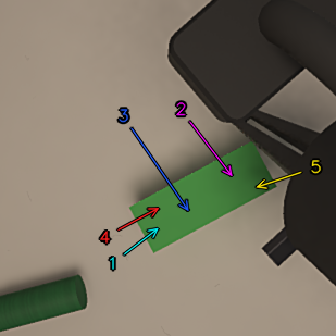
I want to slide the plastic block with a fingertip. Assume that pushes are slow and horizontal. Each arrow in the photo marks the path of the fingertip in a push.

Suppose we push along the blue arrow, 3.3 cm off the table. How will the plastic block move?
It slides, and turns counterclockwise by about 30° (seen from above).
